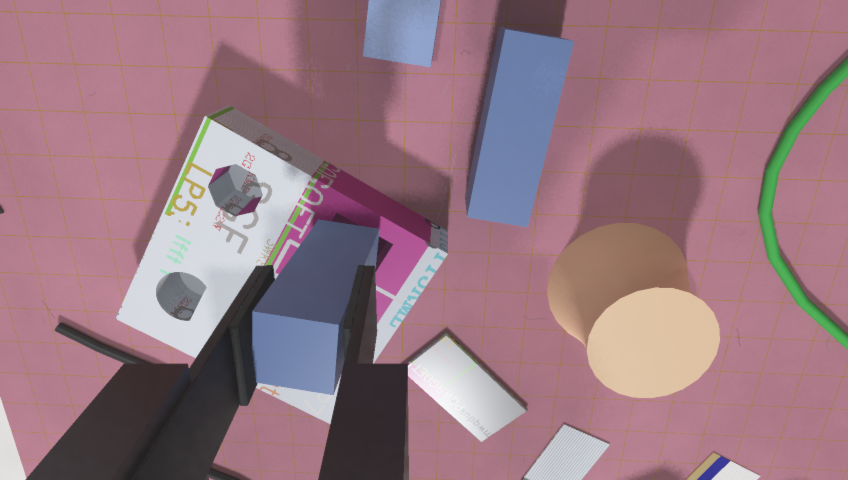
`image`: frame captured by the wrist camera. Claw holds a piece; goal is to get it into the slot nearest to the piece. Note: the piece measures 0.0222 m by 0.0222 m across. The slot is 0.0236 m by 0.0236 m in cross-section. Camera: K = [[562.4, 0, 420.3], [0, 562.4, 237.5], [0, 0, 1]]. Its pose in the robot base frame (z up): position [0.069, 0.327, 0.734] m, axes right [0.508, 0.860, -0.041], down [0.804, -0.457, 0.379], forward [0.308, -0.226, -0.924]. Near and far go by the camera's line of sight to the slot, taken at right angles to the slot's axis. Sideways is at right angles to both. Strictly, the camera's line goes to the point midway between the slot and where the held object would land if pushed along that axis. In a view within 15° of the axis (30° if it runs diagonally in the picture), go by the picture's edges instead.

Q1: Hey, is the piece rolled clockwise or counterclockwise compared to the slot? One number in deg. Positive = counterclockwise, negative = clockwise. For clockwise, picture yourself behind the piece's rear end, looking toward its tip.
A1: 24

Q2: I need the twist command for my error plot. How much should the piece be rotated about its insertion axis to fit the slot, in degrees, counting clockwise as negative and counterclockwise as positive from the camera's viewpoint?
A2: -24°

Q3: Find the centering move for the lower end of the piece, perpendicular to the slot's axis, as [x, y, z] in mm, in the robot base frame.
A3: [2.1, -0.5, 0.0]

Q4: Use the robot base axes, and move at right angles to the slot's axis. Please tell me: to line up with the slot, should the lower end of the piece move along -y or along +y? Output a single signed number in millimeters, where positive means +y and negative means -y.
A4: -0.5

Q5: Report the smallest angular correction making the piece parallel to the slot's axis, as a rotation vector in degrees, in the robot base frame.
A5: [-3, 1, 0]

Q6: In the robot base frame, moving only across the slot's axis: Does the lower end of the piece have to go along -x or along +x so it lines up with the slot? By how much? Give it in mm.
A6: +x, 2.1 mm

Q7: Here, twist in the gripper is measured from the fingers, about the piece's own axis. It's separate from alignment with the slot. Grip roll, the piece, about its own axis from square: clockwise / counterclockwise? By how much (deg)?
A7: clockwise, 7°

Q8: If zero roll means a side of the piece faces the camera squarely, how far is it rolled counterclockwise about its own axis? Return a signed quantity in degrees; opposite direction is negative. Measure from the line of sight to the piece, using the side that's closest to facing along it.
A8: 20

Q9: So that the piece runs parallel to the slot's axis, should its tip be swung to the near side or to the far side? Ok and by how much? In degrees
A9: far side, 2°

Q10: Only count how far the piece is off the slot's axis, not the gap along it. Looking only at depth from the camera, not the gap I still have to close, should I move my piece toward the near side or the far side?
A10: Toward the far side.

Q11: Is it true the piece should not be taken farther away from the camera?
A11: No

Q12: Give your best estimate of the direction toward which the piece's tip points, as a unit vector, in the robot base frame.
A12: [0.01, 0.05, -1.00]

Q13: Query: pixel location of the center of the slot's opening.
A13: (350, 253)

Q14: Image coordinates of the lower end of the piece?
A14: (346, 252)

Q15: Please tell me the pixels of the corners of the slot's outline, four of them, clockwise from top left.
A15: (336, 212), (393, 244), (362, 292), (307, 263)

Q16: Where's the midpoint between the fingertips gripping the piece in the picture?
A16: (318, 298)

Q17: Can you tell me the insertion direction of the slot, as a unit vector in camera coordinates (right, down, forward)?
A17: [0.04, -0.38, 0.92]

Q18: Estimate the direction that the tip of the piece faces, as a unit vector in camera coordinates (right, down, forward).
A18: [0.09, -0.39, 0.92]

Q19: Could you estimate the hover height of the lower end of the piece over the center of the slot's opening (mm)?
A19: 3.2 mm

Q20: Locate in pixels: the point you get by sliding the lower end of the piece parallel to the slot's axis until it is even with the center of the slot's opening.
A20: (348, 248)

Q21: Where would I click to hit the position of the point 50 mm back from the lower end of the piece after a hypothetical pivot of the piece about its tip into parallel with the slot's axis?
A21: (317, 323)

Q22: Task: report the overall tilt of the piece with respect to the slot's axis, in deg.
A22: 3°
